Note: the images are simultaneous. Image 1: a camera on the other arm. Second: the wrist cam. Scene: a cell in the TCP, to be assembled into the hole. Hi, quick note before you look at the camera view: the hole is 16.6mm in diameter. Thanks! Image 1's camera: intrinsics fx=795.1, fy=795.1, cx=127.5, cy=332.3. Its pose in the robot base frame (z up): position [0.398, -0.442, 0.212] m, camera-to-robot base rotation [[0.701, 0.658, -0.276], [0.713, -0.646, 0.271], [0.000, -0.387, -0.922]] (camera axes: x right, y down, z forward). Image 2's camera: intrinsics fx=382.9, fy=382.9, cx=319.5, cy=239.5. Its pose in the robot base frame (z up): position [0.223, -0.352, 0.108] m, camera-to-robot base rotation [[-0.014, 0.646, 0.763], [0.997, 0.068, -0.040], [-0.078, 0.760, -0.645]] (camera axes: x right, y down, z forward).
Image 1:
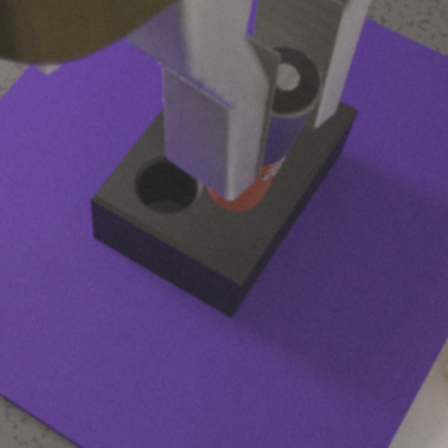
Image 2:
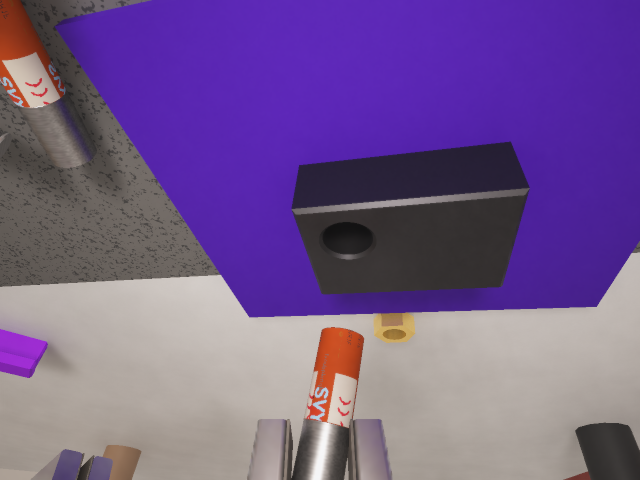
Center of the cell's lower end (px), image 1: (236, 183)
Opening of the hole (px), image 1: (168, 184)
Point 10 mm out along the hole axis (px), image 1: (170, 162)
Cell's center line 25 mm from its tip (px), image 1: (256, 139)
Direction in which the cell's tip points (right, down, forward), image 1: [-0.04, 0.19, 0.98]
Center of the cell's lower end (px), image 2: (342, 334)
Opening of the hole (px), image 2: (347, 241)
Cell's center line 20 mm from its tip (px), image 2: (331, 397)
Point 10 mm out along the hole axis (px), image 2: (346, 266)
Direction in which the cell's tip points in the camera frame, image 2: [0.20, -0.85, 0.49]
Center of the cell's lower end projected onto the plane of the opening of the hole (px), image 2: (345, 278)
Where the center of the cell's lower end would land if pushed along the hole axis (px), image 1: (225, 230)

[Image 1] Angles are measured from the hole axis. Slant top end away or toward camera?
away

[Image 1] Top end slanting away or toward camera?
toward

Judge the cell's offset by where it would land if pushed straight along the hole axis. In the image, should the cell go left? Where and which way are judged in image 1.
Yes

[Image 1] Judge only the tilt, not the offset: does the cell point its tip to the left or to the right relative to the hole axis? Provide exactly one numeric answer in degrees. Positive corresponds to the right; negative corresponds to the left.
-4

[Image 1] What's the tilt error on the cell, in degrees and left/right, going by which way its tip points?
4° left

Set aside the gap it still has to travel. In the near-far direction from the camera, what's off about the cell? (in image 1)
It's too near the camera.

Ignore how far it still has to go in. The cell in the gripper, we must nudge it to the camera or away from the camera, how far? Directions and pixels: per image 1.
Away from the camera, 11.8 mm.

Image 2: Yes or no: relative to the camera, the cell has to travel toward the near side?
Yes

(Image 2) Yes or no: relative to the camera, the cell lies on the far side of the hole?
Yes
